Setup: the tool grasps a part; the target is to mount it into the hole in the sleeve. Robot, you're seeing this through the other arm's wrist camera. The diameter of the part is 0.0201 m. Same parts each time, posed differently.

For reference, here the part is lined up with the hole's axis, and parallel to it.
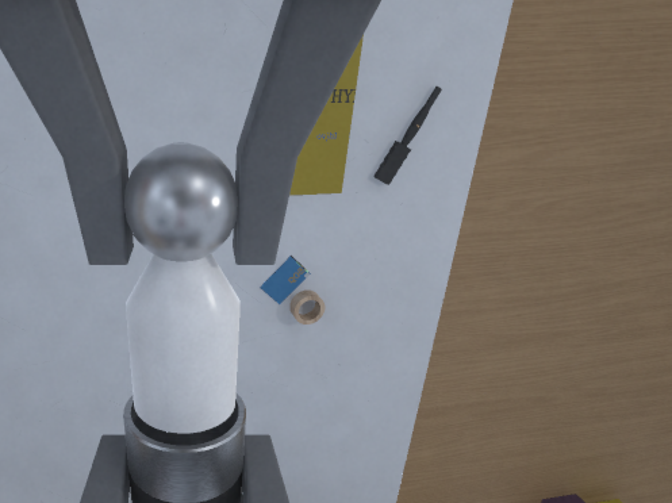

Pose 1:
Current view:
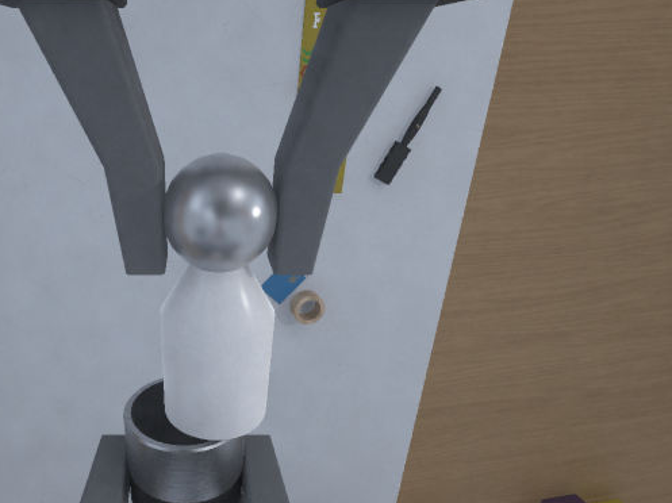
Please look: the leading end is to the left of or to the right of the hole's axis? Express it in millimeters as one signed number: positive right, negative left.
6.0
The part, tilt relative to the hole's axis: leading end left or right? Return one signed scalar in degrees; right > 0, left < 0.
0
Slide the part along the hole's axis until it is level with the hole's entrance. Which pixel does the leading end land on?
[214, 408]
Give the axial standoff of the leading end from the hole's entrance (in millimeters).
0.4

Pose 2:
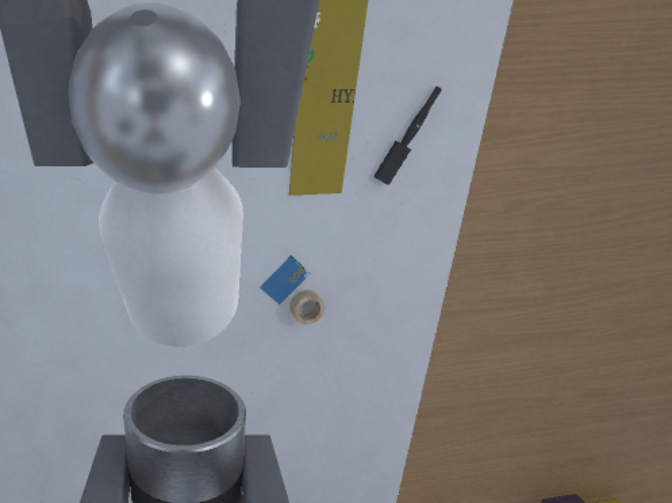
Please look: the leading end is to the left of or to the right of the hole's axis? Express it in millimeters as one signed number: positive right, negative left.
-0.2
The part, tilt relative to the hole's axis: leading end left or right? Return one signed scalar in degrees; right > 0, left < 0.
4
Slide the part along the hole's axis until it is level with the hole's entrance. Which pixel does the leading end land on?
[183, 403]
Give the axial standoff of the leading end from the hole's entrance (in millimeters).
23.6

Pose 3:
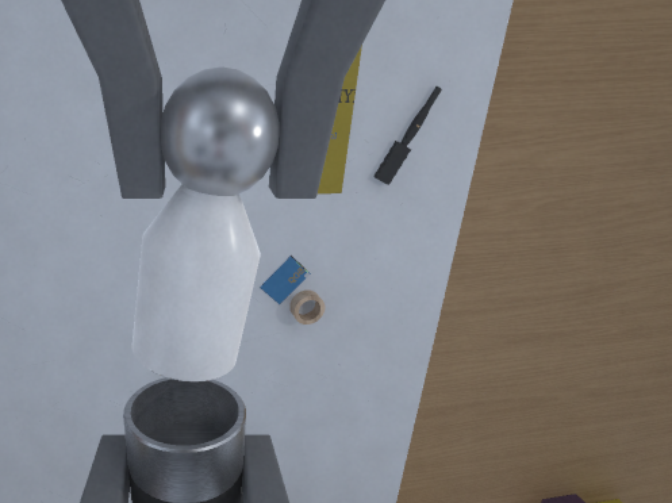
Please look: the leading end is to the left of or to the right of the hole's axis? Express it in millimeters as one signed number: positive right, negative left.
0.0
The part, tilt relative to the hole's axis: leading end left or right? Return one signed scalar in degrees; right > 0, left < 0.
-9
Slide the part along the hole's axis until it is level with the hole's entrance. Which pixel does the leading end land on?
[185, 402]
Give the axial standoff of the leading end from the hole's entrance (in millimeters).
11.9

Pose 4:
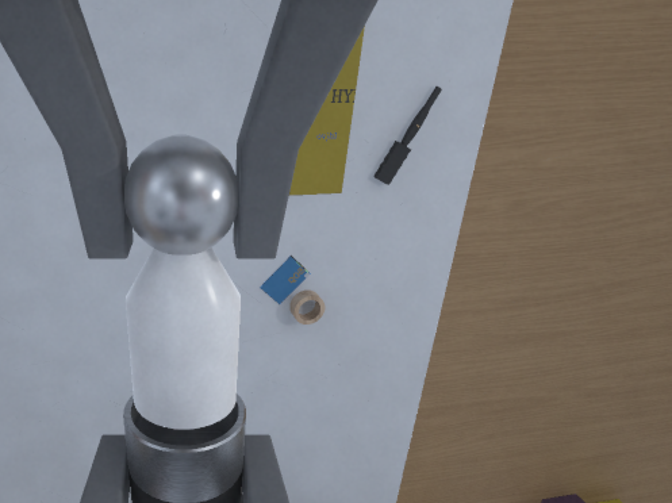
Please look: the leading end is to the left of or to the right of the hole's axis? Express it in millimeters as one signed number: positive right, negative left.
0.1
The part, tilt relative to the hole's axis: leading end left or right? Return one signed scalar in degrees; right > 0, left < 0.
0
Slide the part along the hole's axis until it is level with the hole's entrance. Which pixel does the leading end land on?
[185, 409]
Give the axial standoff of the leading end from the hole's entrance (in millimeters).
2.8

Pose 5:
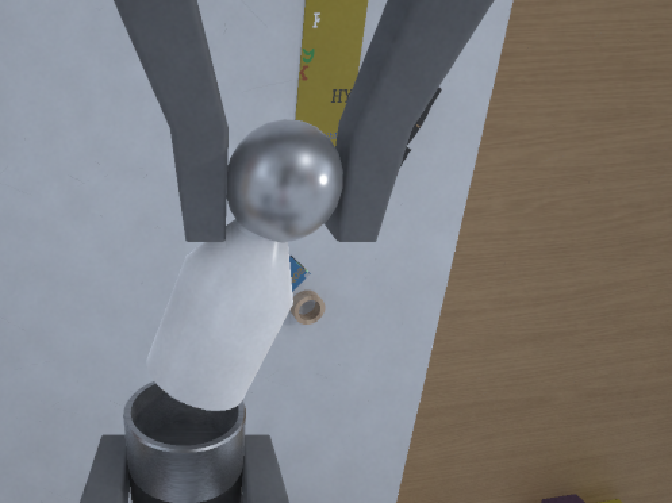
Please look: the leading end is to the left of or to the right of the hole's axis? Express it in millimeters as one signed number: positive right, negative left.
2.1
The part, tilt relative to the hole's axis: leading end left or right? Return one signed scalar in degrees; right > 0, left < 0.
-21
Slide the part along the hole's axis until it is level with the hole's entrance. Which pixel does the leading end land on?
[195, 407]
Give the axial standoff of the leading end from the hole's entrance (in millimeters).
7.3

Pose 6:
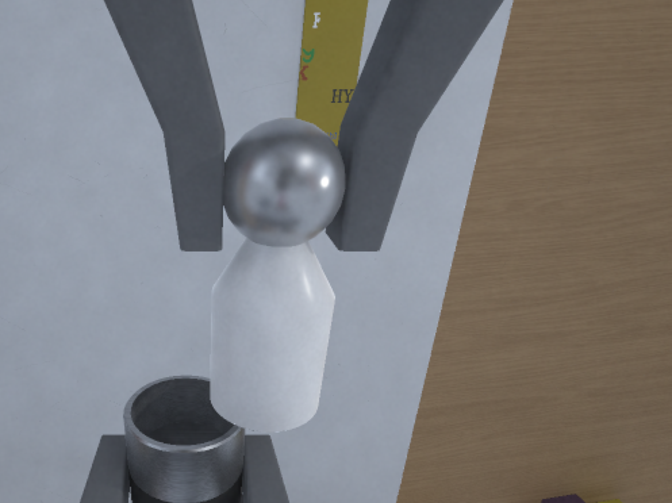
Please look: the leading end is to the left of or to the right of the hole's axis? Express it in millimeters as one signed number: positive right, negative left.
15.1
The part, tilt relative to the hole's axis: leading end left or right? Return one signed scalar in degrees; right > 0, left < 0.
0
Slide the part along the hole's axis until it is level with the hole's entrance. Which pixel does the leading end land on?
[261, 421]
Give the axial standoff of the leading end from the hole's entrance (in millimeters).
5.5
